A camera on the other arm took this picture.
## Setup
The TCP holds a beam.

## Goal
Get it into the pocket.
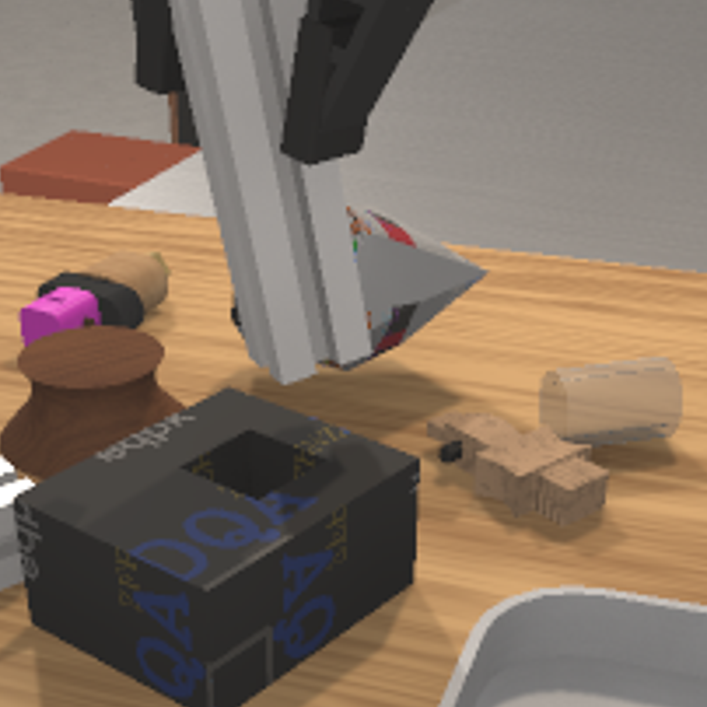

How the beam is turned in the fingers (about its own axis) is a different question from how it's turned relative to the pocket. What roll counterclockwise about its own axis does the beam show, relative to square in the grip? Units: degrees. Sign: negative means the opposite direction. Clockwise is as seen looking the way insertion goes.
-25

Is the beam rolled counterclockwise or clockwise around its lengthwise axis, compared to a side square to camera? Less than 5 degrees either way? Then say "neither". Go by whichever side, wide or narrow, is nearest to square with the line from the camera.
counterclockwise

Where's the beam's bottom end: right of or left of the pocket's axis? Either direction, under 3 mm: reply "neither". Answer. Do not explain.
right

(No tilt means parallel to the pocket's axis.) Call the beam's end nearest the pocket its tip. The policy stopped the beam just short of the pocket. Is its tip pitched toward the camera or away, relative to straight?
Its tip is pitched toward the camera.

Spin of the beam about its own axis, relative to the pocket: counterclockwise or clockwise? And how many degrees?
clockwise, 27 degrees

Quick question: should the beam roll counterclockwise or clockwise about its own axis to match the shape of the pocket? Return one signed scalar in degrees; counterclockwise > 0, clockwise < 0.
27

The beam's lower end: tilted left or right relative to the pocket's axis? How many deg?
right, 11 degrees

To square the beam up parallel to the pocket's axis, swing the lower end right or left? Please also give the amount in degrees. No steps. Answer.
left, 11 degrees

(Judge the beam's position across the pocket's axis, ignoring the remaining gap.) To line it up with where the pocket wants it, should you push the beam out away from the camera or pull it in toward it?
Pull in

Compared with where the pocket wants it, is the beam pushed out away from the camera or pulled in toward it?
Pushed out

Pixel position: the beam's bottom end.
(309,355)

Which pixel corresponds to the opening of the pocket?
(253,463)

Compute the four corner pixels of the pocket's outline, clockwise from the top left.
(178,467), (249,429), (327,459), (257,500)

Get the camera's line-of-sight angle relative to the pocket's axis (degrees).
62 degrees

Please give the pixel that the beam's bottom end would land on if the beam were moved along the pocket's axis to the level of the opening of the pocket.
(310,425)
